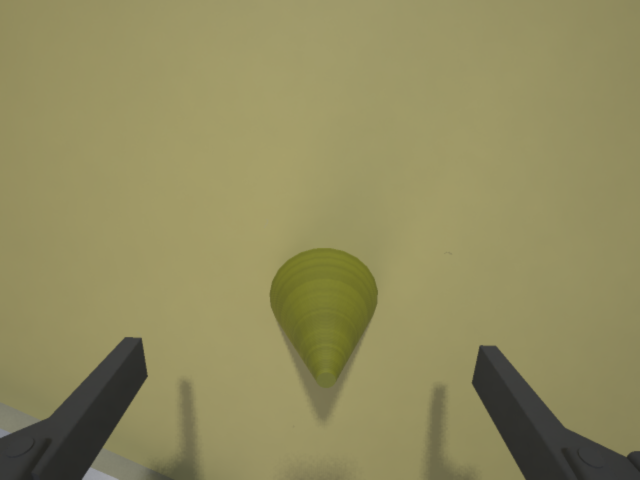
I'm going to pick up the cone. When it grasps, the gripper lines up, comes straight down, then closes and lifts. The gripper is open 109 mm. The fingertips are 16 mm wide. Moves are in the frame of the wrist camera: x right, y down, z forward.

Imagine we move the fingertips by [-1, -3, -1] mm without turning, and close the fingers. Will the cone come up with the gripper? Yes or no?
Yes
